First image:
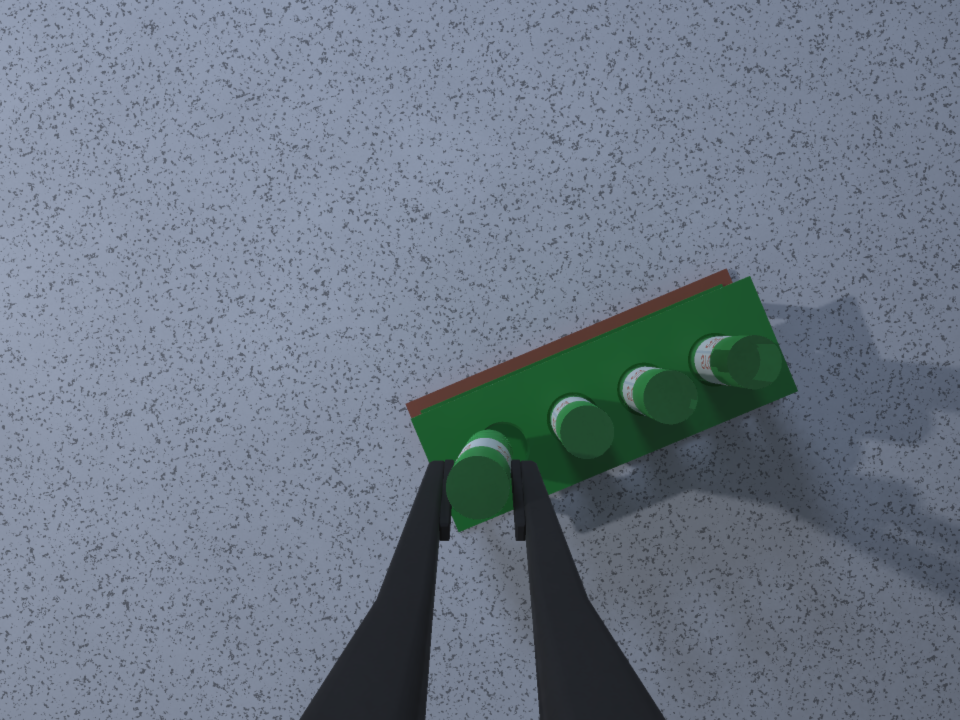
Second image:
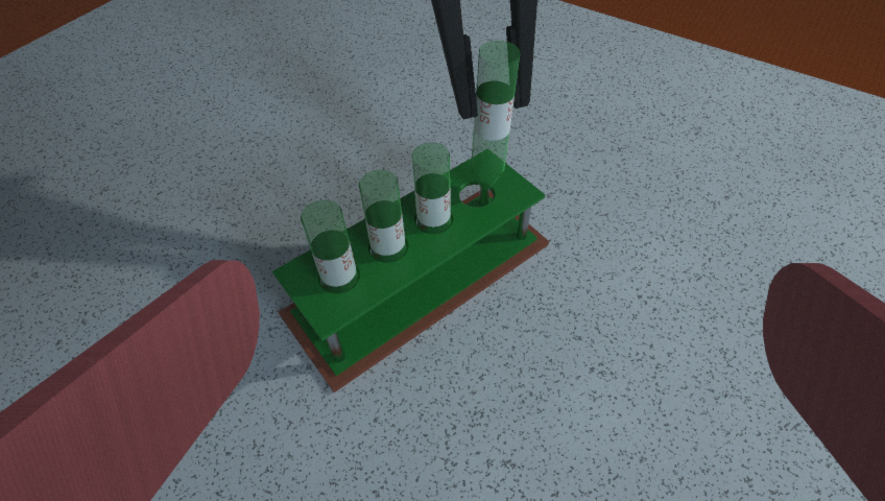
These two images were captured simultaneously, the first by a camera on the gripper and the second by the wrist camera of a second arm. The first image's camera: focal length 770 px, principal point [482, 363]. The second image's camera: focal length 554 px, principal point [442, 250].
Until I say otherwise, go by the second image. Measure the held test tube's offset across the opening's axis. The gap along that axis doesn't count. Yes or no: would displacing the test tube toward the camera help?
Yes

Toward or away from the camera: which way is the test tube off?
Away from the camera

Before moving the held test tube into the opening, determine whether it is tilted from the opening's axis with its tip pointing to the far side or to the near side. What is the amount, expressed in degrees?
1 deg to the near side

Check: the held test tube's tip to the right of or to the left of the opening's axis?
Right

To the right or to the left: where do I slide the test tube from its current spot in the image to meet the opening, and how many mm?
To the left, 4.0 mm
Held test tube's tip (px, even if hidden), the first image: [490, 448]
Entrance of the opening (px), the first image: [503, 448]
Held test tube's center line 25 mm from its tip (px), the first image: [486, 459]
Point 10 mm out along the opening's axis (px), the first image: [503, 452]
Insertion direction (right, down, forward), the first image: [0.02, -0.02, 1.00]
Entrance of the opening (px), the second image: [476, 193]
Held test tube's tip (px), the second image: [485, 188]
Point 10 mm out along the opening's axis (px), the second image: [476, 177]
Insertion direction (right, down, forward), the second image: [0.02, 0.61, 0.79]
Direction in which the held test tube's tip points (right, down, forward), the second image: [-0.01, 0.61, 0.79]
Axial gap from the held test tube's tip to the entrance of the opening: 2.7 mm
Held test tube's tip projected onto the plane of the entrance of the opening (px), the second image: [485, 192]
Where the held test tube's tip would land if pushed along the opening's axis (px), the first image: [490, 447]
